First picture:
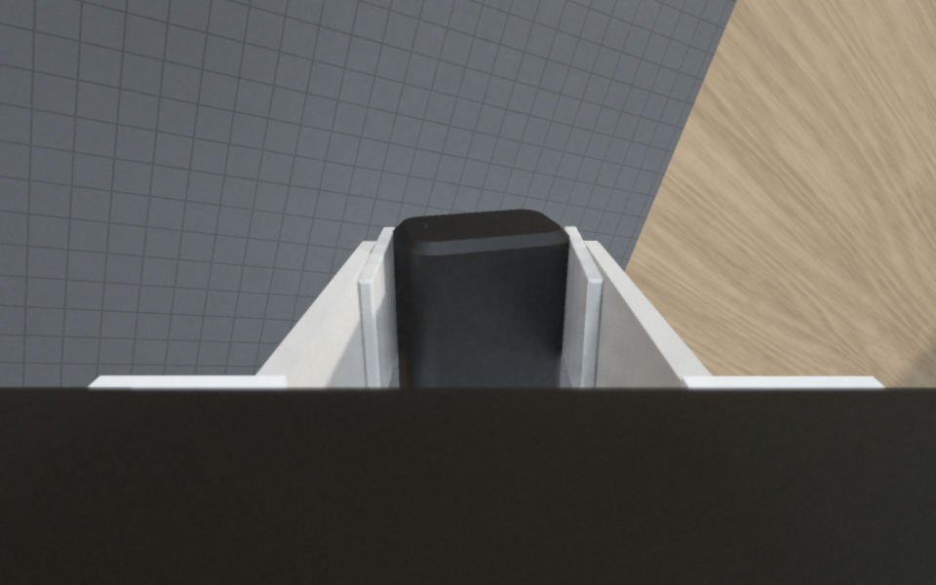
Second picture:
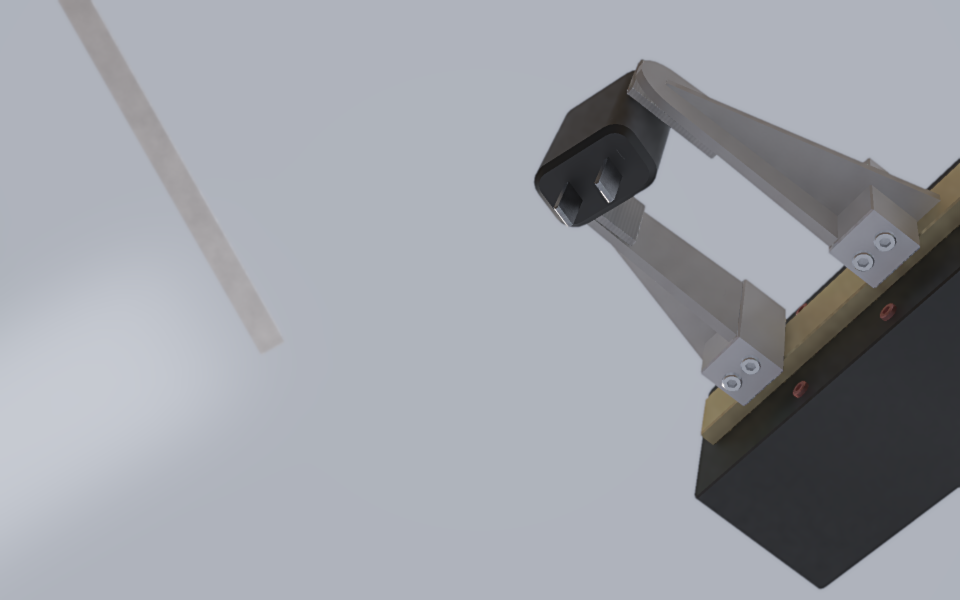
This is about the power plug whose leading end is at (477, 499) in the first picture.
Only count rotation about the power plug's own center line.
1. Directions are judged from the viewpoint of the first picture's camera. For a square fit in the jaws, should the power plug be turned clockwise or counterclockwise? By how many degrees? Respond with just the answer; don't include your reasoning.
Clockwise, 17°

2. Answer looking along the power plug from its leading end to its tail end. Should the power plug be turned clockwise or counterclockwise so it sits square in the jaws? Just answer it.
Counterclockwise

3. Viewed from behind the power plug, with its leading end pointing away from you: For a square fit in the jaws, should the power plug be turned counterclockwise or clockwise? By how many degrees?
Clockwise, 17°
